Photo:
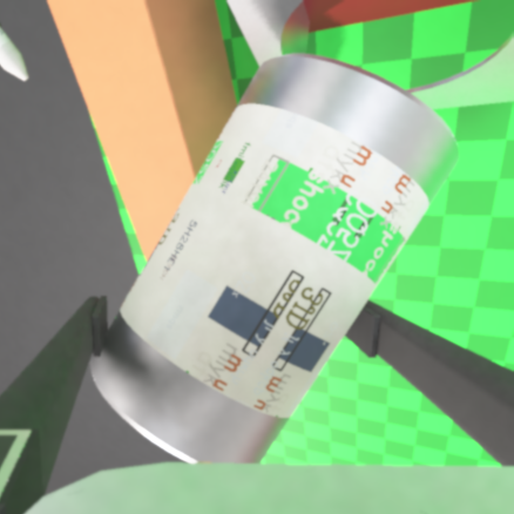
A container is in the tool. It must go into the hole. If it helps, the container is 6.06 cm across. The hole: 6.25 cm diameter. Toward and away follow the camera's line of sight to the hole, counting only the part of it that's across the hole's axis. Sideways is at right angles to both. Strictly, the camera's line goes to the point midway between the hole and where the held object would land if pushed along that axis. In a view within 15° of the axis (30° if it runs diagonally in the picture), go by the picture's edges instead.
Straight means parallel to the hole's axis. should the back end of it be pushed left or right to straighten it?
right
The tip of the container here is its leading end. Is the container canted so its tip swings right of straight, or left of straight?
Right
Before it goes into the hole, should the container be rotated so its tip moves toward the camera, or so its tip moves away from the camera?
It should be rotated so its tip moves away from the camera.
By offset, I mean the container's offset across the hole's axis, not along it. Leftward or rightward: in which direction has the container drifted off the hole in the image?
Leftward
